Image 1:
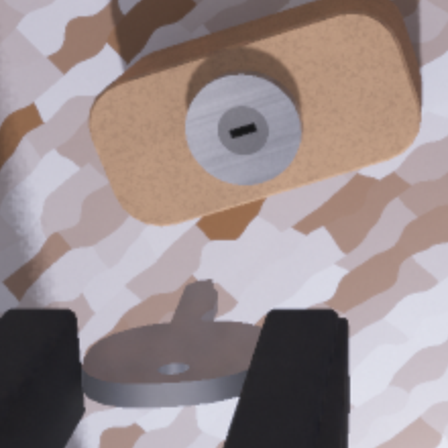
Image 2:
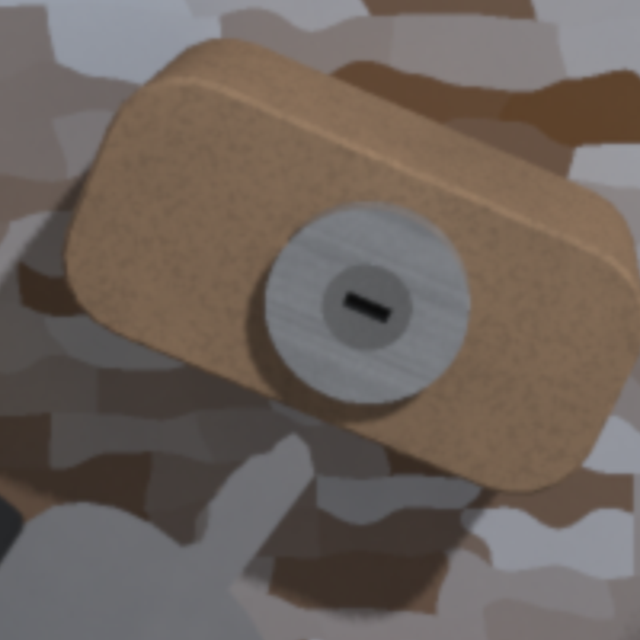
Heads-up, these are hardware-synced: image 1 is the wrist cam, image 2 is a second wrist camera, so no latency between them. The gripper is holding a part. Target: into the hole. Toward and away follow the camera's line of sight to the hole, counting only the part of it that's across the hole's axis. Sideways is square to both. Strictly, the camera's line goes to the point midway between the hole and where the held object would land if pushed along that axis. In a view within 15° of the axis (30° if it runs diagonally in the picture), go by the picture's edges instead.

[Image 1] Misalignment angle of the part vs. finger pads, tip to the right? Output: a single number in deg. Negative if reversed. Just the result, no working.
-7

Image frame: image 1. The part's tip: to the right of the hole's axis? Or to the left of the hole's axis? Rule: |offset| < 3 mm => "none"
right

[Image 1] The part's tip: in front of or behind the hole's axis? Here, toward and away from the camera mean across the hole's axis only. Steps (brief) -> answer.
Image 1: tip at [206, 285], hole at [243, 130]
Image 2: tip at [294, 446], hole at [367, 307]
Let g be the gap along the axis, d the offset away from image 1's camera, and s the offset to the right in image 1
s ≈ 8.3 mm
In image 1 it looks 26.3 mm out along the axis: 0.34 g + 0.94 d - 0.05 s = 26.3
In image 2 it looks 14.8 mm out along the axis: 0.32 g - 0.57 d - 0.75 s = 14.8
Solving: g = 70.7 mm, d = 2.8 mm
Answer: behind

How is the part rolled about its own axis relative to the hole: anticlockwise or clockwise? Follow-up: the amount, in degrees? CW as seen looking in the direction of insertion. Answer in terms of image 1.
clockwise, 18 deg

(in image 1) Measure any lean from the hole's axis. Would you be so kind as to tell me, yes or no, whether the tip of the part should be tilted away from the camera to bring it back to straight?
No

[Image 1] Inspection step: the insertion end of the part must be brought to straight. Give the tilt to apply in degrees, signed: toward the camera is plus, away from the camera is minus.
13°
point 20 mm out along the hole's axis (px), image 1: [227, 157]
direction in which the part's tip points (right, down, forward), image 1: [-0.12, -0.05, 0.99]
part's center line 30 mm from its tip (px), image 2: [167, 603]
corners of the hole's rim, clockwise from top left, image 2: [348, 290], [392, 309], [386, 324], [341, 305]
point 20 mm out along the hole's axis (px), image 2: [351, 357]
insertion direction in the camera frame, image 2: [0.00, -0.23, 0.97]
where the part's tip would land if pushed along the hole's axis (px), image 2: [364, 246]
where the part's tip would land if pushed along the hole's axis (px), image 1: [268, 156]

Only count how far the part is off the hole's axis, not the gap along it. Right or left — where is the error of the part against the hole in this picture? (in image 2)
Left
